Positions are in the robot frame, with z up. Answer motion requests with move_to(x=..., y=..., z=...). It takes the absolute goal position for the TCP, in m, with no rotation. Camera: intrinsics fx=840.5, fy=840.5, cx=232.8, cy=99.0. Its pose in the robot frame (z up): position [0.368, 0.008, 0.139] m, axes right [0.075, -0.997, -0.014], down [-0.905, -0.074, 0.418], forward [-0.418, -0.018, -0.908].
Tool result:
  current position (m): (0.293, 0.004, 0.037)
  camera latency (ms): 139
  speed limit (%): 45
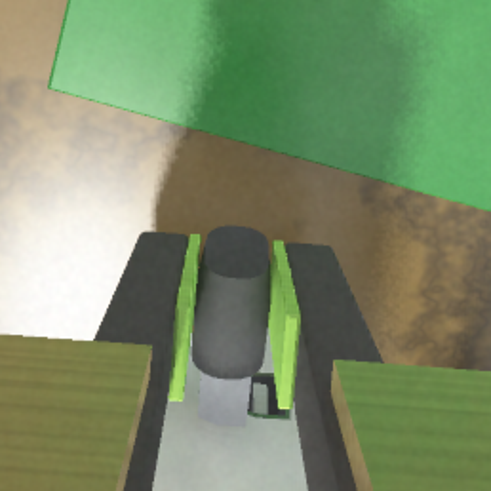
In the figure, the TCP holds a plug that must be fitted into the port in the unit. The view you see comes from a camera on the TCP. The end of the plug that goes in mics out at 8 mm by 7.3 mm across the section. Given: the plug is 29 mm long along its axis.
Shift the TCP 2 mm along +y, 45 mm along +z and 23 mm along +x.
move_to(x=0.316, y=0.006, z=0.082)
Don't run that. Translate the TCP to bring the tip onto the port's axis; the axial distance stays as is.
move_to(x=0.293, y=-0.002, z=0.032)
